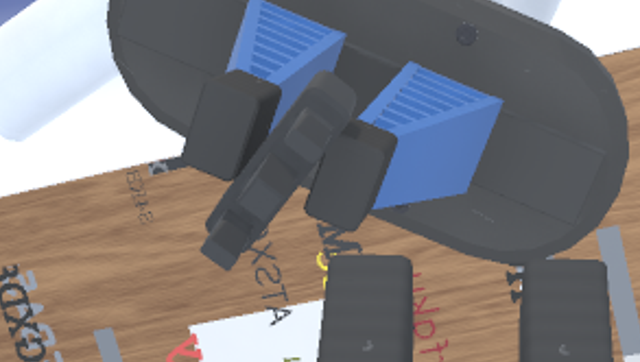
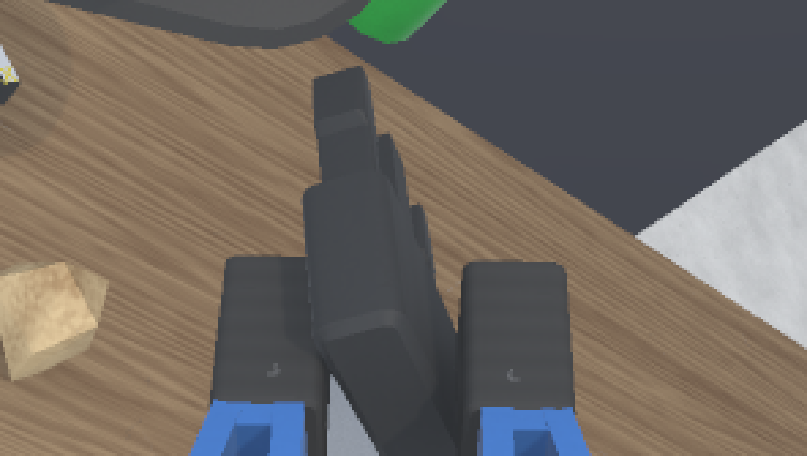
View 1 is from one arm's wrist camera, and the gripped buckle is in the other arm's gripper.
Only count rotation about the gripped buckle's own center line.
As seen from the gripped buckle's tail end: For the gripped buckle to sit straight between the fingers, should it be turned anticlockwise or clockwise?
Clockwise

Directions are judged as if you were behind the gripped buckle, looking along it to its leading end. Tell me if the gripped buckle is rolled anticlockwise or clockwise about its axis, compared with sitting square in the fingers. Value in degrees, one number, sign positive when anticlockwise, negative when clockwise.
17.5

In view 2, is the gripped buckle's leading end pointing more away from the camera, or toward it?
Away

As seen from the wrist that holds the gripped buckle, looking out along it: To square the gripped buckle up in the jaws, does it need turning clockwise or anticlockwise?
Clockwise
